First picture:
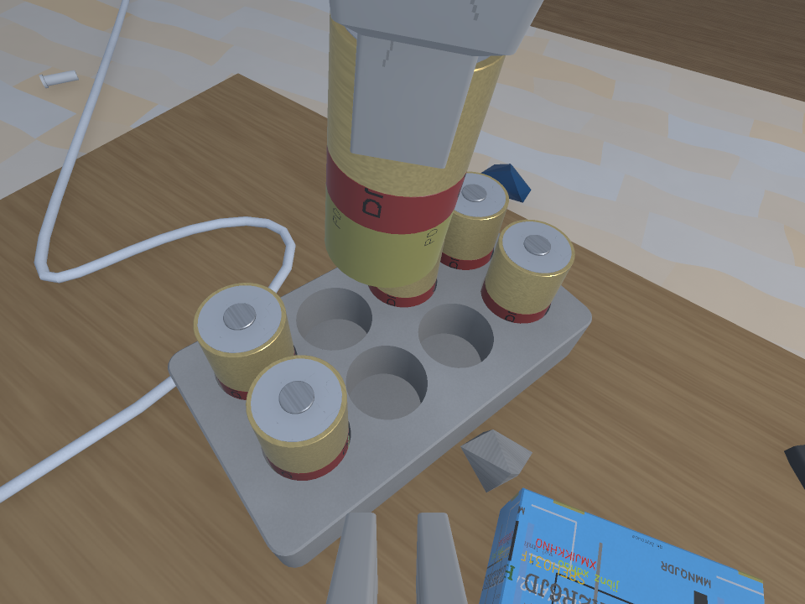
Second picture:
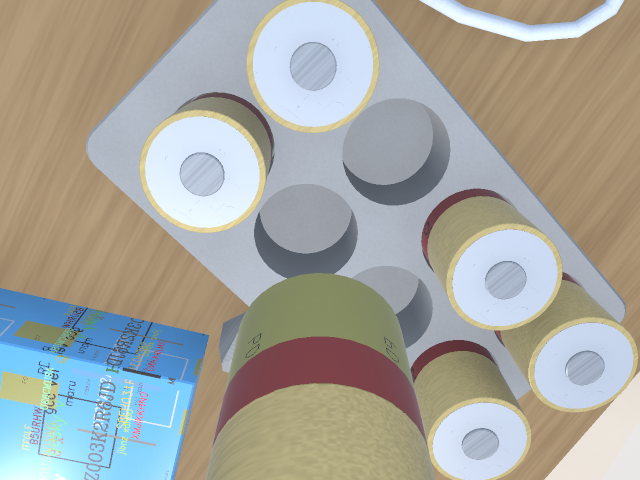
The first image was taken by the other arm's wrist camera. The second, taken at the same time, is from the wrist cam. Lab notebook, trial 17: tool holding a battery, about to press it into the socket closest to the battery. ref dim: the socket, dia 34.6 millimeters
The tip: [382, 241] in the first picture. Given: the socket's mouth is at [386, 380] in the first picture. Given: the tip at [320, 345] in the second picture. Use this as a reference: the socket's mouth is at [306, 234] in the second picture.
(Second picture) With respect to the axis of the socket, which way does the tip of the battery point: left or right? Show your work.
Tip at [320, 345]
30 mm back along its center line: [320, 456]
If it were straight, that would be at [325, 444]
The difference has a component of 5.7 px left
At about 6.51 px/mm, that's 5.7 / 6.51 = 0.9 mm
Its tail end leans asin(0.9 / 30) = 2° that way, so its tip points right
So: Right
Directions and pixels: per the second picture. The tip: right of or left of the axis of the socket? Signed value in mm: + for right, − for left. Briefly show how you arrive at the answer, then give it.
Tip at [320, 345], socket at [306, 234]
Gap along the axis ≈ 81.9 mm
Pushed straight in, it lands at [313, 219]
Its miss has a component of 7.7 px right
Scale that way ≈ 3.02 px/mm
Offset = 7.7 / 3.02 = 2.5 mm
So: 2.5
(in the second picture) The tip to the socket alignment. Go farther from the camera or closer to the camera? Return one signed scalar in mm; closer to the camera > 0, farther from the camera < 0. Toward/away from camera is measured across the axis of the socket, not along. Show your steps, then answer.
The second picture: tip at [320, 345], socket at [306, 234]
The first picture: tip at [382, 241], socket at [386, 380]
Let g be the gap along the axis, d the offset away from the second picture's camera, and s the offset to the right in the second picture
s ≈ 2.5 mm
In the second picture it looks 22.3 mm out along the axis: 0.33 g + 0.94 d - 0.02 s = 22.3
In the first picture it looks 39.0 mm out along the axis: 0.45 g + 0.02 d + 0.89 s = 39.0
Solving: g = 81.9 mm, d = -5.0 mm
So: -5.0
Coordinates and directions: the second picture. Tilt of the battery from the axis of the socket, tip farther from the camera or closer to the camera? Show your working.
If it were straight, the battery would be seen about 30° from end-on
It's seen about 34° from end-on
Its tail end leans 34 - 30 = 4° farther from the camera, so its tip points closer to the camera
So: Closer
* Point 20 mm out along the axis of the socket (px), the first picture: [389, 357]
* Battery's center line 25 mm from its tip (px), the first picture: [394, 173]
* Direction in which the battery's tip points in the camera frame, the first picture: [-0.14, 0.55, 0.83]
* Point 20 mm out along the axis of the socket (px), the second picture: [306, 256]
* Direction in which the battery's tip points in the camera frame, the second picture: [0.00, -0.41, 0.91]
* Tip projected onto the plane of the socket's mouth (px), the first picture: [375, 374]
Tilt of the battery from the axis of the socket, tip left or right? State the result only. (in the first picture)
Left
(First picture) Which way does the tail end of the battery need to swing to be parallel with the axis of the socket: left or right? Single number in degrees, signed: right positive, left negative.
-4
